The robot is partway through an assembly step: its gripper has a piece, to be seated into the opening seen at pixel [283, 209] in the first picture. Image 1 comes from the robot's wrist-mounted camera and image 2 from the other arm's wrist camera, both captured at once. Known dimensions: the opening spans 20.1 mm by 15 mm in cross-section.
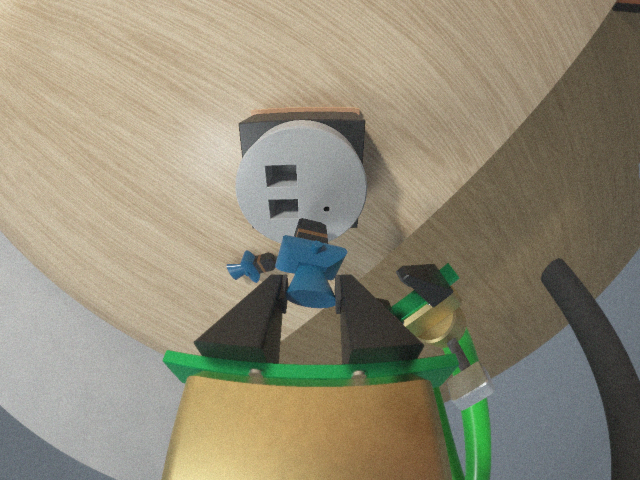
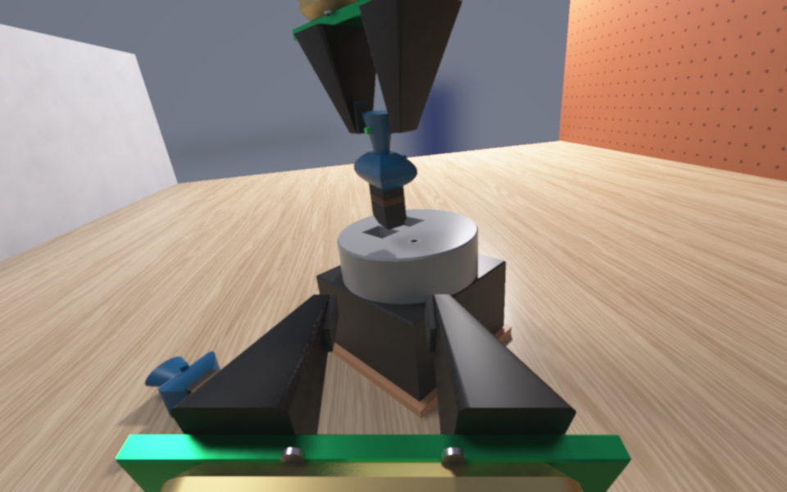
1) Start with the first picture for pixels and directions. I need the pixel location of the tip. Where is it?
(309, 225)
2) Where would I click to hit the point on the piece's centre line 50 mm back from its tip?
(311, 281)
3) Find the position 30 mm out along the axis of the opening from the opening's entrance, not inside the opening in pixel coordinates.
(278, 233)
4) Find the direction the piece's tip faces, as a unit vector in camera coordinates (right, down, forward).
[-0.04, -0.62, 0.79]
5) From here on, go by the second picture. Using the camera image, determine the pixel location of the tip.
(390, 224)
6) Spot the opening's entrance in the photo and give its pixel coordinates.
(380, 231)
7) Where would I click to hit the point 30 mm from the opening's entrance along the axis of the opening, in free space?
(375, 185)
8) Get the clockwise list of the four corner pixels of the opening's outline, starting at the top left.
(361, 232), (378, 225), (399, 231), (382, 238)
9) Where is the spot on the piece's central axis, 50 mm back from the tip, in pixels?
(379, 136)
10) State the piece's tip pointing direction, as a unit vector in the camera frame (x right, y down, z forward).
[0.10, 0.89, 0.44]
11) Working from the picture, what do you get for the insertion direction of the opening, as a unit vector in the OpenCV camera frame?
[0.09, 0.92, 0.38]
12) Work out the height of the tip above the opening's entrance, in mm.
10.3 mm
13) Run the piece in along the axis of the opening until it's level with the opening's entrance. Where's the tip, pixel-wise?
(392, 240)
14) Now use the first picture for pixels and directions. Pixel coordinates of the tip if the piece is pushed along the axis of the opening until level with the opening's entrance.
(310, 217)
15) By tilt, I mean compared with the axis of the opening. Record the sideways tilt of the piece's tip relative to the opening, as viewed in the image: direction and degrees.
Left, 2°
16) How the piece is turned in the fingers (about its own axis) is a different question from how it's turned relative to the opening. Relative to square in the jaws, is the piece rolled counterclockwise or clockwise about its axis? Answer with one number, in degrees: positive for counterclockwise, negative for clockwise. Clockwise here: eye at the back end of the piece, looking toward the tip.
-17
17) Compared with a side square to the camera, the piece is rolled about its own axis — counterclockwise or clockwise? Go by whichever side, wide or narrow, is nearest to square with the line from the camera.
clockwise
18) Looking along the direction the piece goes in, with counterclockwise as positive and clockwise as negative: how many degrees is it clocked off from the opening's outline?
-17°
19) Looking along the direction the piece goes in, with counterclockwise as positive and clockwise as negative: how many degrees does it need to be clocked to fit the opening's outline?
17°
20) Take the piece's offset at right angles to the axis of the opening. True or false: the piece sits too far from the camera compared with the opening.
True
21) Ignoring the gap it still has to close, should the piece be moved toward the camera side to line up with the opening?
Yes
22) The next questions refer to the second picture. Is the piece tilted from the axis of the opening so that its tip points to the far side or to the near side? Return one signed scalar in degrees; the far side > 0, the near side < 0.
3
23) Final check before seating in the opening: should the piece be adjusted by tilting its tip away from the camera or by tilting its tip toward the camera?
It should be adjusted by tilting its tip 3° toward the camera.
